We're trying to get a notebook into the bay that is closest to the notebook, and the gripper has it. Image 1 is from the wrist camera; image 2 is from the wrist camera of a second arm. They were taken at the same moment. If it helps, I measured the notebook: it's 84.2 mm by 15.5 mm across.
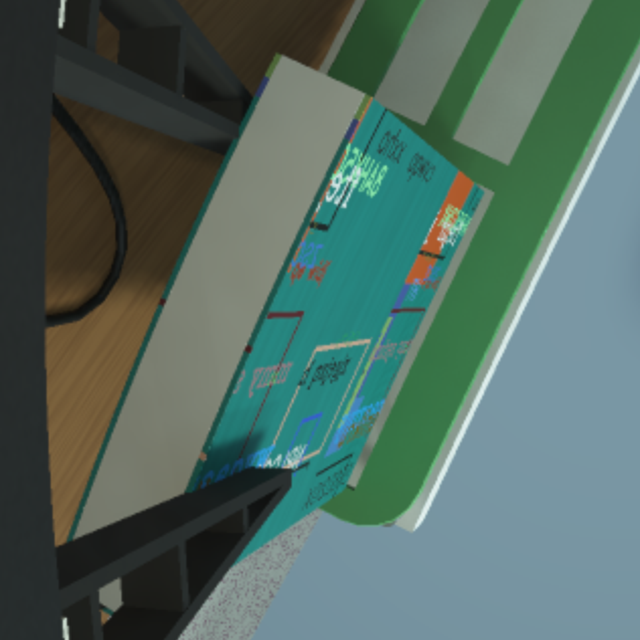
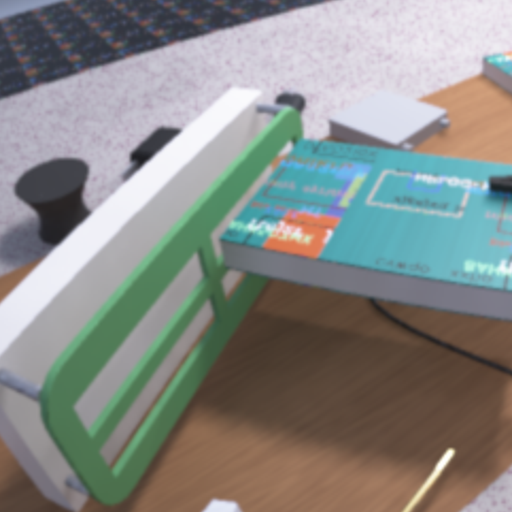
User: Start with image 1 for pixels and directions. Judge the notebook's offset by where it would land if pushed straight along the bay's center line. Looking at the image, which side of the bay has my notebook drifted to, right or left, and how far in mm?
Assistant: Left, 1.6 mm
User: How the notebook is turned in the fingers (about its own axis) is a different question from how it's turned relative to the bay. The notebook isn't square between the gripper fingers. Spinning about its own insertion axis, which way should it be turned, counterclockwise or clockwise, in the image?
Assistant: counterclockwise
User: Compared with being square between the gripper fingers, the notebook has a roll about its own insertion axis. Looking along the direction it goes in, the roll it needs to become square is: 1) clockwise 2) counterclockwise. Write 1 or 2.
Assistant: 2
